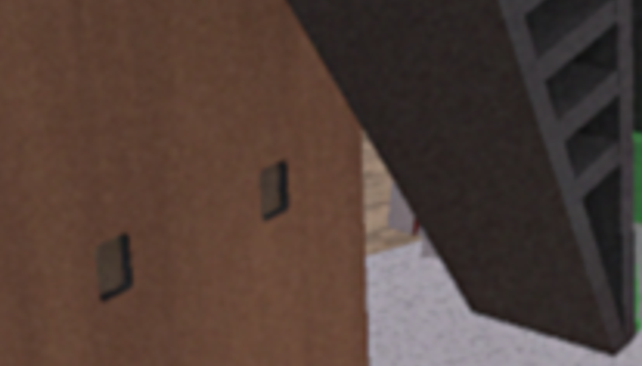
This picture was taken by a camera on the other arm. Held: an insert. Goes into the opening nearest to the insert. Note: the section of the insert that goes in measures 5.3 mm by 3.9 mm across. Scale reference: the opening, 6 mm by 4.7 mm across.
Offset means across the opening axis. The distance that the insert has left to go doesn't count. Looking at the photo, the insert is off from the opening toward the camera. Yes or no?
No
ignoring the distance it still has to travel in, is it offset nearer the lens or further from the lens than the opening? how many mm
further from the lens, 4 mm
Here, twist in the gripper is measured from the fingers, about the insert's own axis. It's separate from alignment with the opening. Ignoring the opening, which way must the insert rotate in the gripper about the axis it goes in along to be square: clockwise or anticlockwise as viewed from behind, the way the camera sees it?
anticlockwise
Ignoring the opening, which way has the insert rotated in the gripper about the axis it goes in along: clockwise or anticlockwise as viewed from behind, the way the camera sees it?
clockwise
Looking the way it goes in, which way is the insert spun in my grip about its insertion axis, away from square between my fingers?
Clockwise
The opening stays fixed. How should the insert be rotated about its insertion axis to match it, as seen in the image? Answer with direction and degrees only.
counterclockwise 11 degrees
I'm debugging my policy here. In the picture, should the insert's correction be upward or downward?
Downward
